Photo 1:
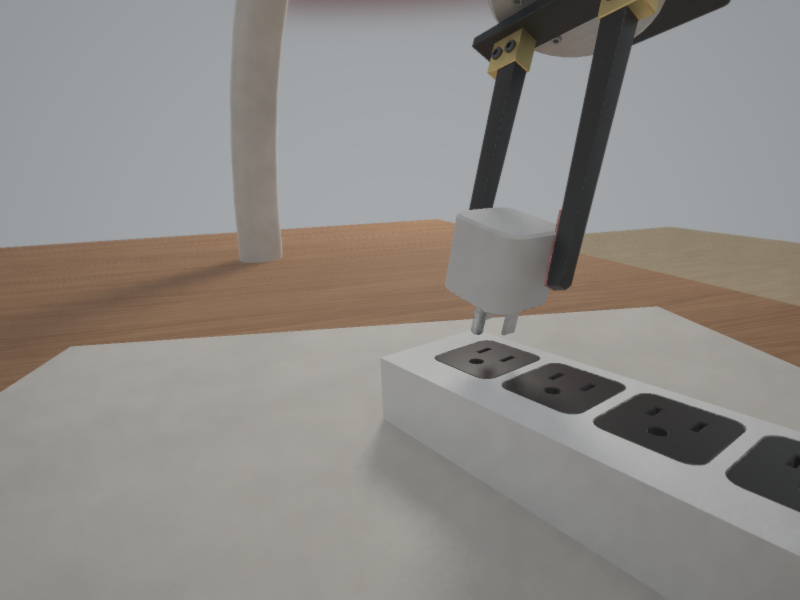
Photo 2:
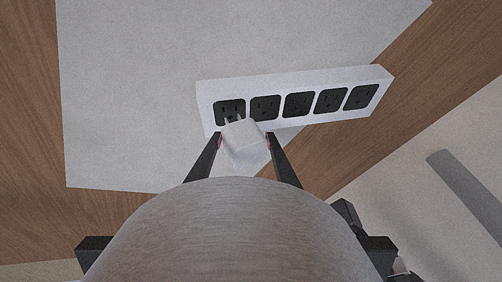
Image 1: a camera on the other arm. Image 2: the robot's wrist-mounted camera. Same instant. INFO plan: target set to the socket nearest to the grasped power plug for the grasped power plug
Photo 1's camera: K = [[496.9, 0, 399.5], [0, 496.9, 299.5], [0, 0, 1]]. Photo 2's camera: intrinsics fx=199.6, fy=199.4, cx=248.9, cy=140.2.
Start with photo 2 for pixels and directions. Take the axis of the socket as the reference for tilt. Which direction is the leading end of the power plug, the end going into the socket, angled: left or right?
left
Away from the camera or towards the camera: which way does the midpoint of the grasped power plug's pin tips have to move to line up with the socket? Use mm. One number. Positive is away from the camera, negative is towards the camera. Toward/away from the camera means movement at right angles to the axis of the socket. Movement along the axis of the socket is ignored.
0.0
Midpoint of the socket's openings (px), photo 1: (486, 357)
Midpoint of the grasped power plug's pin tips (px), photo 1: (487, 329)
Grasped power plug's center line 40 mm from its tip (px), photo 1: (507, 232)
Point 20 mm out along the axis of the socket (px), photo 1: (487, 309)
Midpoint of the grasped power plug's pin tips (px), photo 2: (231, 121)
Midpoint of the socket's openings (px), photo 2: (230, 113)
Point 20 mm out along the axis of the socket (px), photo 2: (232, 127)
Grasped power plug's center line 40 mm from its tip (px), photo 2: (248, 152)
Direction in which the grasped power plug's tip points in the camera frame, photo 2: [-0.41, -0.70, 0.59]
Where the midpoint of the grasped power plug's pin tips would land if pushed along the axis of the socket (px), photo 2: (230, 113)
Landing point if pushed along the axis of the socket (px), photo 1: (486, 357)
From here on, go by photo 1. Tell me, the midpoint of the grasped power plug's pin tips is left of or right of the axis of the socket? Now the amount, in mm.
0.0 mm
